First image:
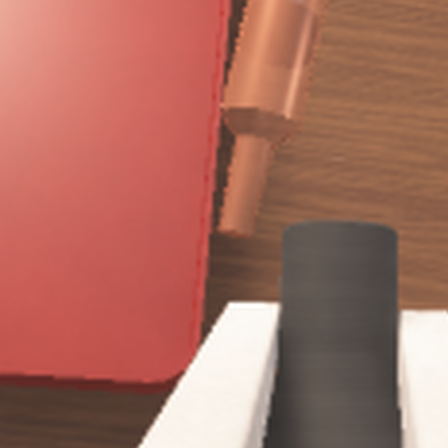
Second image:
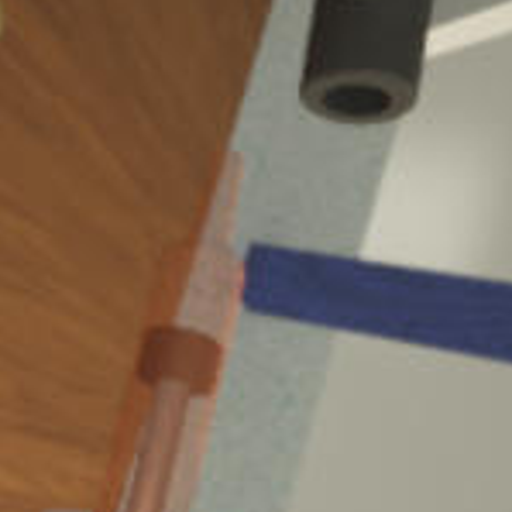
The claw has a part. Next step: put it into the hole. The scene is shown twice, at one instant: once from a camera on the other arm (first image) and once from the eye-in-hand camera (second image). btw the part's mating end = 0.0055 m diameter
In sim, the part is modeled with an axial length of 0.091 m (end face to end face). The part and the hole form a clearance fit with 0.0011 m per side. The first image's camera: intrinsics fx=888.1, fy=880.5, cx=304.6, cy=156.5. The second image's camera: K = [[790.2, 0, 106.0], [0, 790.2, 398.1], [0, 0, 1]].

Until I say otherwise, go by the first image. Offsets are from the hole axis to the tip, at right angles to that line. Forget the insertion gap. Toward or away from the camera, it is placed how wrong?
Too far away from the camera
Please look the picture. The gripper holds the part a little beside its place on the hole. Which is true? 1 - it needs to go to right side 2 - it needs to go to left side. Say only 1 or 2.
1
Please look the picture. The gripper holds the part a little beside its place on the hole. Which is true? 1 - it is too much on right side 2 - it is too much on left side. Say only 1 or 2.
2
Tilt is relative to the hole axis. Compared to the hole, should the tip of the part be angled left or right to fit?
Right.
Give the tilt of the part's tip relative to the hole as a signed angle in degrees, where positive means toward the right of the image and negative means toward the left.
-9.5°
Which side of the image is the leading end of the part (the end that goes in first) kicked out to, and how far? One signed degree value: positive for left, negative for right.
9.5°
